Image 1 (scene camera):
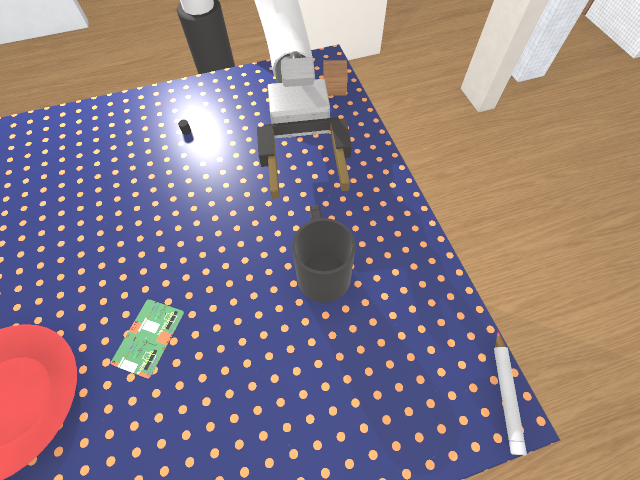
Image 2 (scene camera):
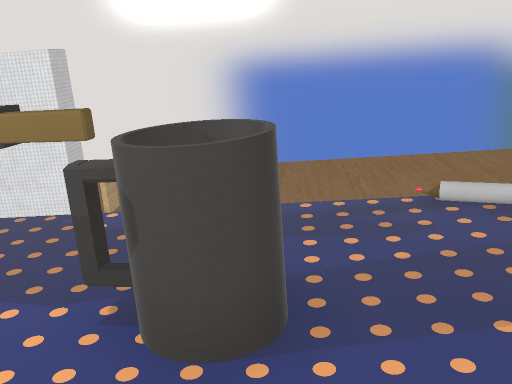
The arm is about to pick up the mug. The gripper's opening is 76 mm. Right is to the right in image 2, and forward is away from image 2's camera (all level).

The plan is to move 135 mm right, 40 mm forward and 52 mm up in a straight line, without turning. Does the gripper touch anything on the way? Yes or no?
No
